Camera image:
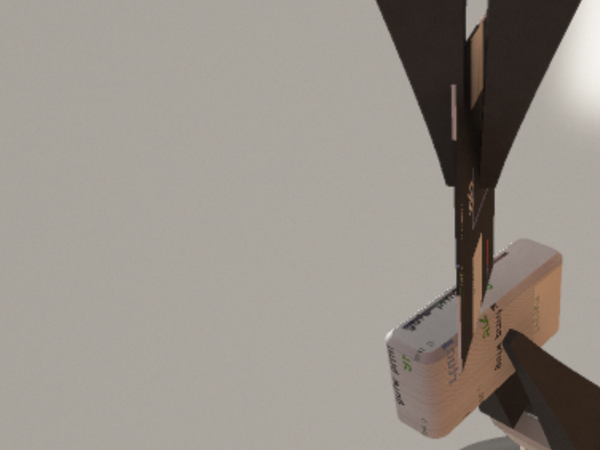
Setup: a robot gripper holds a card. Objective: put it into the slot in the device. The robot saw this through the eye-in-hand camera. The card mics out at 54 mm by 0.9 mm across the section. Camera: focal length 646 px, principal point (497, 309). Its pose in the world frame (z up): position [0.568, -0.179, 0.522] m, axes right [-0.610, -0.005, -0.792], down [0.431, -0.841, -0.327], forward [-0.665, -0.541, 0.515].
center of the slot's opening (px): (459, 287)
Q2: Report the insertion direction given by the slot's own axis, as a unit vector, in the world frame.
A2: [-0.07, -1.00, 0.04]
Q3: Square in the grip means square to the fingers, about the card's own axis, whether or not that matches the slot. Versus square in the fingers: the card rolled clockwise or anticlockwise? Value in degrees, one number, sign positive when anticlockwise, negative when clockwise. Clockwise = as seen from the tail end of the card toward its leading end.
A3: -10
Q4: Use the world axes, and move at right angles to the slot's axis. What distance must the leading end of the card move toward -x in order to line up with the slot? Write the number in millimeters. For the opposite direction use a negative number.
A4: 11
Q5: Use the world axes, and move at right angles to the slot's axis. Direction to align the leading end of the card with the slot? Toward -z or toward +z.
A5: +z
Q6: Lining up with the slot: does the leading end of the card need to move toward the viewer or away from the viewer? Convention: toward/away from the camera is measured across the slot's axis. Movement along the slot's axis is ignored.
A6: away
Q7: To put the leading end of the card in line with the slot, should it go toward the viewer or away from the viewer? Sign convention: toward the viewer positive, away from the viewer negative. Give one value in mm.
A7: -20
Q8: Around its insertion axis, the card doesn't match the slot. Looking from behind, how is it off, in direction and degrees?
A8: Counter-clockwise by 28°
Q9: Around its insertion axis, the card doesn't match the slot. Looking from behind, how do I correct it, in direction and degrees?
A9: Clockwise by 28°
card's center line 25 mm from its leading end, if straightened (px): (474, 246)
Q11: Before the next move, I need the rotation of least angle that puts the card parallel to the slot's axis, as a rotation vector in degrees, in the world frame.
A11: [3, 0, 0]
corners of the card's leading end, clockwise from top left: (490, 268), (492, 268), (462, 372), (459, 371)
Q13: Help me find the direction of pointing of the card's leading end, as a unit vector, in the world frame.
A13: [-0.07, -0.99, 0.08]
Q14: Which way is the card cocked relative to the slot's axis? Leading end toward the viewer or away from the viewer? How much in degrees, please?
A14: 2 deg away
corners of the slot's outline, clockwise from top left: (402, 326), (504, 252), (507, 254), (406, 328)
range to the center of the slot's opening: 22.0 cm
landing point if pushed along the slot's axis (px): (478, 323)
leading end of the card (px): (477, 315)
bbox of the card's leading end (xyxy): [459, 268, 492, 372]
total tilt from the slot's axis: 3 deg
